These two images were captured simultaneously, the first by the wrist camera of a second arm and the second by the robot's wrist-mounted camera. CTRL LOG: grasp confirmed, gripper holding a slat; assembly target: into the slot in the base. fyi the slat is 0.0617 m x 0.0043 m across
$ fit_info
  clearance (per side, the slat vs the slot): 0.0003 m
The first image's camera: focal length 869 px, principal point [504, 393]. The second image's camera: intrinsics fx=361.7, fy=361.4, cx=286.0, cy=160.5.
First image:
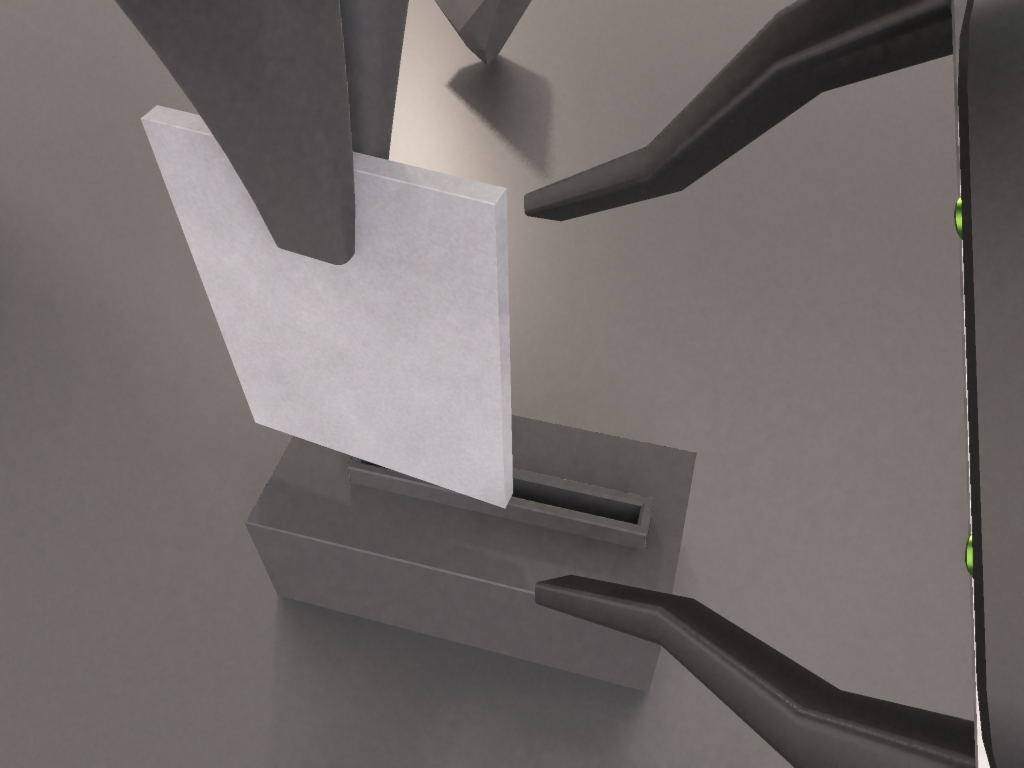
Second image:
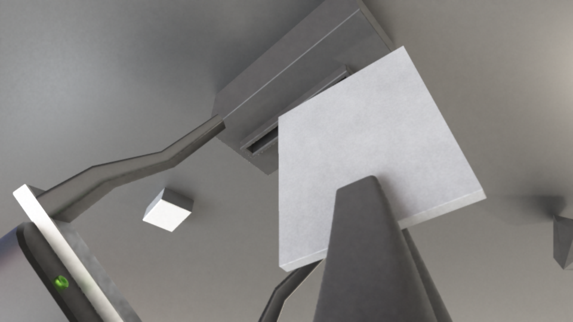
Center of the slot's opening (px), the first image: [497, 482]
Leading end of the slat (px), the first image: [379, 457]
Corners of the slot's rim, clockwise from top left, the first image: [367, 444], [641, 504], [637, 523], [359, 460]
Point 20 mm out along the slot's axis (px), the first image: [494, 424]
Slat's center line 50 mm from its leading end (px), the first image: [343, 287]
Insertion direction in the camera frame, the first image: [0.02, 0.65, 0.76]
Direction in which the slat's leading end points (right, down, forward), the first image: [0.02, 0.65, 0.76]
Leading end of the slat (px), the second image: [338, 87]
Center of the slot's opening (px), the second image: [295, 119]
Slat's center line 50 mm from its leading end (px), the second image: [356, 167]
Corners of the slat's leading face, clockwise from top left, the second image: [278, 116], [403, 45], [407, 53], [283, 122]
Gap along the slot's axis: 2.1 mm
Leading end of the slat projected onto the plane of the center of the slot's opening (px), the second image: [337, 84]
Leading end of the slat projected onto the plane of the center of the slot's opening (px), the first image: [380, 462]
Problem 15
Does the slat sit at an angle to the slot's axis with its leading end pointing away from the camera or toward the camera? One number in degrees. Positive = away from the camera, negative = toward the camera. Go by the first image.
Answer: 0
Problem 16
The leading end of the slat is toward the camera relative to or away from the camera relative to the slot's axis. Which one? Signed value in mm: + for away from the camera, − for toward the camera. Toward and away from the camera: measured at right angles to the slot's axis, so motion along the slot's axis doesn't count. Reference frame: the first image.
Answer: 9.5
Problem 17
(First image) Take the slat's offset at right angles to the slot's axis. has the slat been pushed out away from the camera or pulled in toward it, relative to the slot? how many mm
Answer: pushed out away from the camera, 9.5 mm
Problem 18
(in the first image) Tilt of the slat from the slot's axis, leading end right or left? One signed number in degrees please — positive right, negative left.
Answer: 0
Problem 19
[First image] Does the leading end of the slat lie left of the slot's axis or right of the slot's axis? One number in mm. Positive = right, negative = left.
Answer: -24.7
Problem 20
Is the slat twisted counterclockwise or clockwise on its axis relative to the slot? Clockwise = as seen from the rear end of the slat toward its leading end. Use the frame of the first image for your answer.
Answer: Clockwise
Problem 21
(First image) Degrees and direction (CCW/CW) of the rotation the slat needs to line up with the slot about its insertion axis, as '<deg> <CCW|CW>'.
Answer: 7 CCW
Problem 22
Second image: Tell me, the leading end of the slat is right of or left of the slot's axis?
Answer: Right
